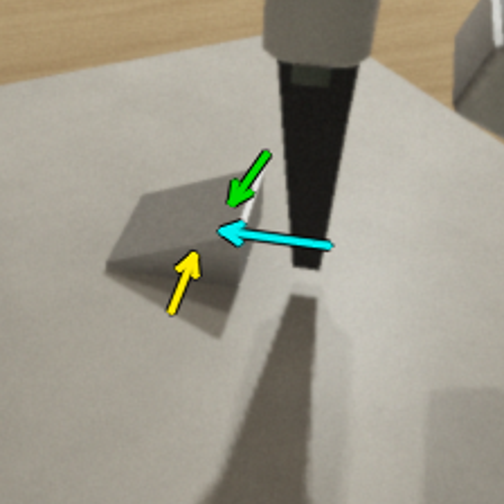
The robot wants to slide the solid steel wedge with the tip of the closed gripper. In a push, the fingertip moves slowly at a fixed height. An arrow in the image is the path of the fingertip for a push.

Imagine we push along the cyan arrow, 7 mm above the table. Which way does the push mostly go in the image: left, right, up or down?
left

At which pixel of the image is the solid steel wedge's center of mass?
(203, 226)

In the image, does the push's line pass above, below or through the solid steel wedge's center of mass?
Through it

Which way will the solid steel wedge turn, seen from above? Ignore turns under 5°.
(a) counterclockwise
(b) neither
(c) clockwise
b
